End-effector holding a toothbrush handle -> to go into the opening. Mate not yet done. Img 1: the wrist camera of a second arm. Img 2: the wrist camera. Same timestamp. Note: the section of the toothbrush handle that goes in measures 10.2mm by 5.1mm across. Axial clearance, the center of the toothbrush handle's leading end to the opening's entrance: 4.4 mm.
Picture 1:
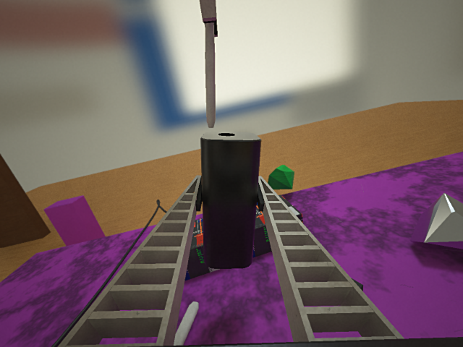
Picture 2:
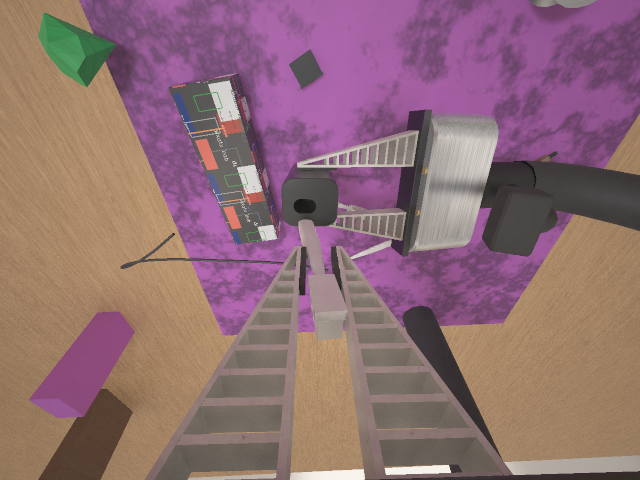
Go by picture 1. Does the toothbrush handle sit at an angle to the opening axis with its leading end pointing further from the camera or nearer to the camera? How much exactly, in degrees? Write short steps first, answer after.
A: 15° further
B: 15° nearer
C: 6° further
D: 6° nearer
If it were straight, the toothbrush handle would be seen about 85° from end-on
It's seen about 79° from end-on
Its back end leans 85 - 79 = 6° nearer to the camera, so its leading end points further from the camera
Answer: C
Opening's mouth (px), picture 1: [226, 134]
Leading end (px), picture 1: [211, 126]
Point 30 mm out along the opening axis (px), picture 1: [227, 80]
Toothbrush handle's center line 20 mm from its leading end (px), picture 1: [210, 90]
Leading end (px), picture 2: [305, 221]
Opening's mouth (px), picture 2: [304, 206]
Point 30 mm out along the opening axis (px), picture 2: [303, 220]
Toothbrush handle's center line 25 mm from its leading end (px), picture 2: [308, 235]
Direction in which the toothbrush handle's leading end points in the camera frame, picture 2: [-0.14, -0.39, 0.91]
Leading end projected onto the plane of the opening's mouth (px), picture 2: [305, 219]
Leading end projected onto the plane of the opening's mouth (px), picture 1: [211, 134]
